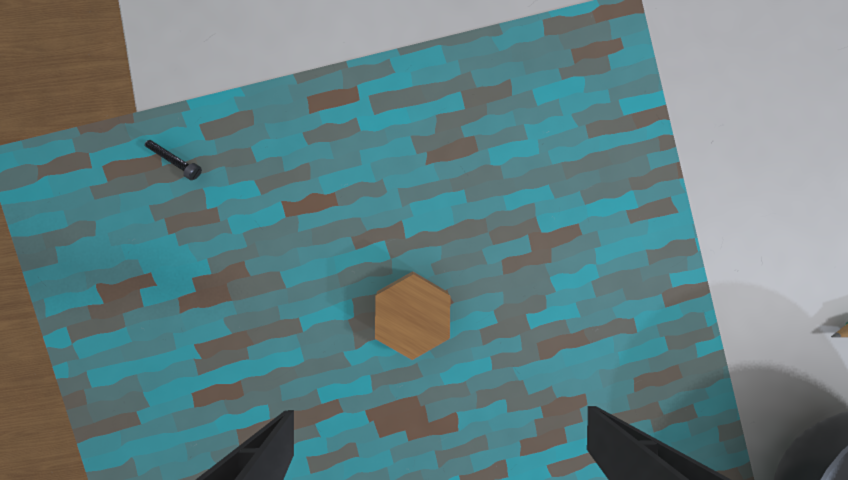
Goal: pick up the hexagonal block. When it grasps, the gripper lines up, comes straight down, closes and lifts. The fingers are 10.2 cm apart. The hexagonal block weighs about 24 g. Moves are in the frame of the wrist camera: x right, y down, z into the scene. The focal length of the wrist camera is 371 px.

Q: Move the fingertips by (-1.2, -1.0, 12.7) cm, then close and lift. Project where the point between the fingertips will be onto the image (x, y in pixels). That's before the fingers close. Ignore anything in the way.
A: (416, 321)

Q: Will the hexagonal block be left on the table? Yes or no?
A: No

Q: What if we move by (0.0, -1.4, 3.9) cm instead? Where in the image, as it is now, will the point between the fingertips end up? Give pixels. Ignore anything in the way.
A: (439, 355)

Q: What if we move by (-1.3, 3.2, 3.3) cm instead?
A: (410, 465)

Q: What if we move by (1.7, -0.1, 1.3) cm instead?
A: (485, 410)

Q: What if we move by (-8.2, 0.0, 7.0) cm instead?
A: (282, 363)

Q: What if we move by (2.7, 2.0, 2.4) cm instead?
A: (507, 448)

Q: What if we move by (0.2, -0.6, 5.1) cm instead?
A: (441, 363)

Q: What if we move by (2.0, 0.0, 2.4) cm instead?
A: (488, 400)

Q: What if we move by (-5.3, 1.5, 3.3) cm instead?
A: (318, 425)
